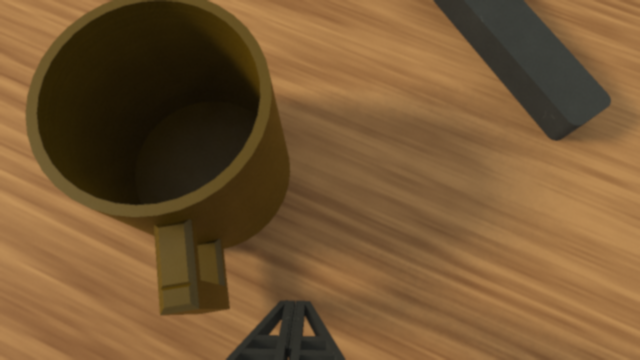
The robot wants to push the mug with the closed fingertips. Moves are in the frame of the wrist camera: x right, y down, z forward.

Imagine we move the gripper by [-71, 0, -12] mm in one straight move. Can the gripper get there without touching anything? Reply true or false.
false

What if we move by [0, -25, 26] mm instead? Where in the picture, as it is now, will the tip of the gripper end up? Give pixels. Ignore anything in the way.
[298, 225]

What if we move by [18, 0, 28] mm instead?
[345, 287]

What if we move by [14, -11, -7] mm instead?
[338, 278]

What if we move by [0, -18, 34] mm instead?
[299, 240]
